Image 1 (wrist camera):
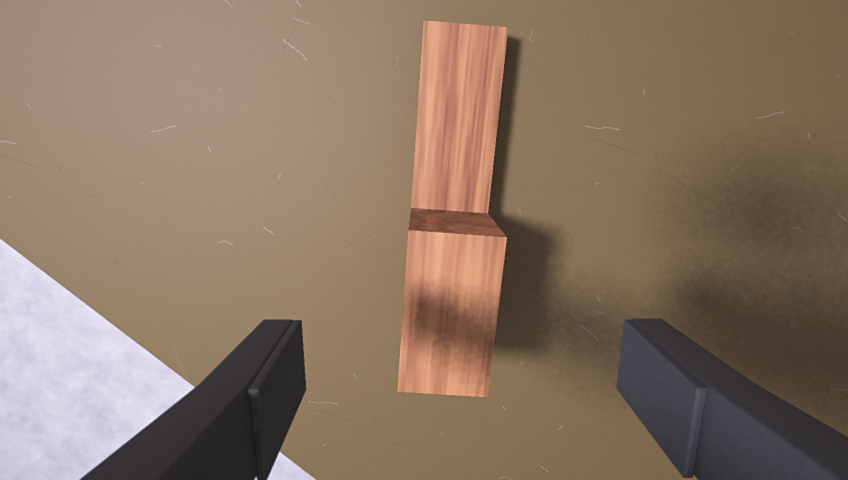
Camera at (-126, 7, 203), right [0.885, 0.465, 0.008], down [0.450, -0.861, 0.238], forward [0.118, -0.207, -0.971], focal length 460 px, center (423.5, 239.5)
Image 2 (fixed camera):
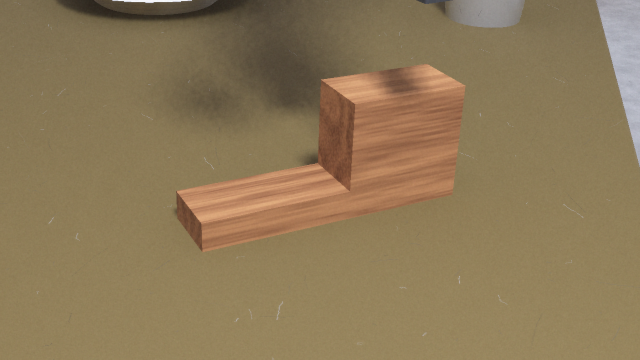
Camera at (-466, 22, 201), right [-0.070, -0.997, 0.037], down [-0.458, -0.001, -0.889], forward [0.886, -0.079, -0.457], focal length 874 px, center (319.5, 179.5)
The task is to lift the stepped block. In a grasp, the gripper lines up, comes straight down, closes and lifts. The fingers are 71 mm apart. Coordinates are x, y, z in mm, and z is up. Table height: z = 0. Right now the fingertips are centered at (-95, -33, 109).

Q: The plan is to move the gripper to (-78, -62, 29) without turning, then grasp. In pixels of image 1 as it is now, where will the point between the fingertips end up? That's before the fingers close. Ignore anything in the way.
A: (446, 336)

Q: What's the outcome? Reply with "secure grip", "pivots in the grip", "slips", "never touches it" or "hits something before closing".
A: secure grip
